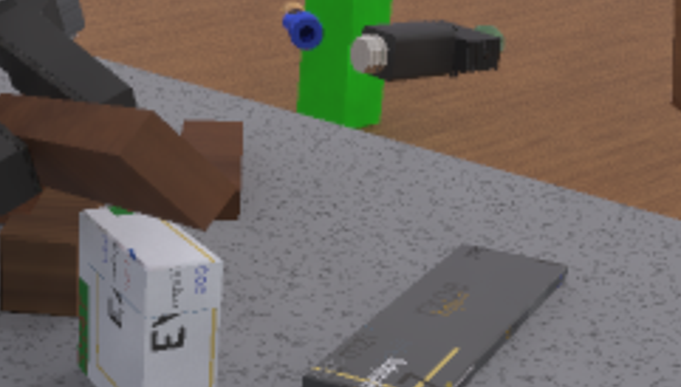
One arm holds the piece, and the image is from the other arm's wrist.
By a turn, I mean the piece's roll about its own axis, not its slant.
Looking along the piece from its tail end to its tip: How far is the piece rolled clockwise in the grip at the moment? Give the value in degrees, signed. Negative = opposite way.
24
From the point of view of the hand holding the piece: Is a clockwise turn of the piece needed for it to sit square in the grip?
No
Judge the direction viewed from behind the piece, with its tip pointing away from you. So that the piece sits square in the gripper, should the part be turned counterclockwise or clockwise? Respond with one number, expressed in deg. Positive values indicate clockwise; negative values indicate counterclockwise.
-24
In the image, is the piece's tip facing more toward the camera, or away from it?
Toward
